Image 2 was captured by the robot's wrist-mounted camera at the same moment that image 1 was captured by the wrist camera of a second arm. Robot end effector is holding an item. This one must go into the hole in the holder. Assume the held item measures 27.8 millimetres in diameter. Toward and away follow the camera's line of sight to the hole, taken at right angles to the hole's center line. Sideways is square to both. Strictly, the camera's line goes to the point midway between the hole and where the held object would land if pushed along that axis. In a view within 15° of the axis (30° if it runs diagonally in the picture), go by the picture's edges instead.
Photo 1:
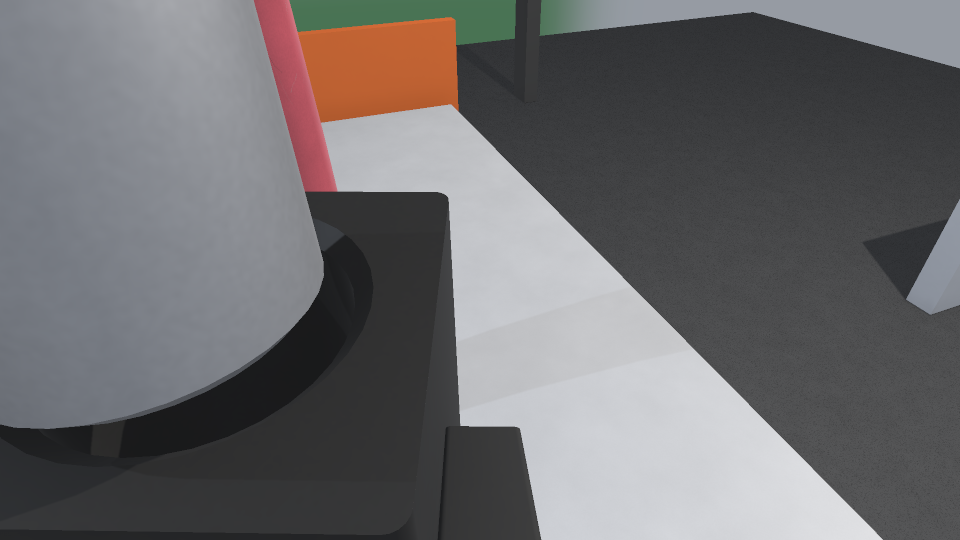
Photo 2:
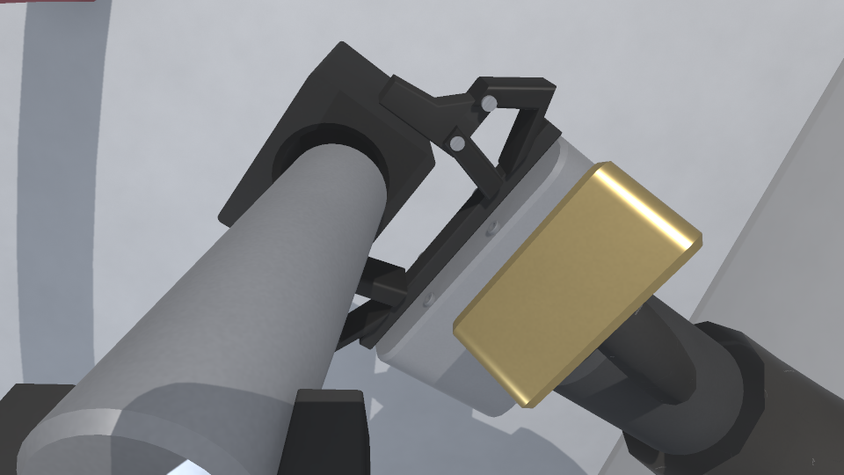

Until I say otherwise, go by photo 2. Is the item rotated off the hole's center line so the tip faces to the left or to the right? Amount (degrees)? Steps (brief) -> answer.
Tip at (338, 190)
50 mm back along its center line: (281, 283)
If it were straight, that would be at (314, 285)
The difference has a component of 33.0 px to the left
At about 5.35 px/mm, that's 33.0 / 5.35 = 6.2 mm
Its tail end leans asin(6.2 / 50) = 7° that way, so its tip points to the right
So: Right, 7 degrees

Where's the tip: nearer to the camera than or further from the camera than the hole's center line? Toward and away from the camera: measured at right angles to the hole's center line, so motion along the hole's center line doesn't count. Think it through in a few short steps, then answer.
Photo 2: tip at (338, 190), hole at (331, 180)
Photo 1: tip at (164, 316), hole at (193, 306)
Let g be the gap along the axis, d the offset away from photo 2's camera, and s the offset to the right in photo 2
s ≈ 2.6 mm
In photo 2 it looks 2.1 mm out along the axis: 0.36 g + 0.93 d - 0.02 s = 2.1
In photo 1 it looks 0.1 mm out along the axis: 0.8 g + 0.17 d - 0.58 s = 0.1
Solving: g = 1.7 mm, d = 1.7 mm
So: Further
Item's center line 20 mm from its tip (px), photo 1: (52, 78)
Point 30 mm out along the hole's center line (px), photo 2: (317, 226)
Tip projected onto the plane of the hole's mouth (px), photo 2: (338, 188)
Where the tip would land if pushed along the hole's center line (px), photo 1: (171, 329)
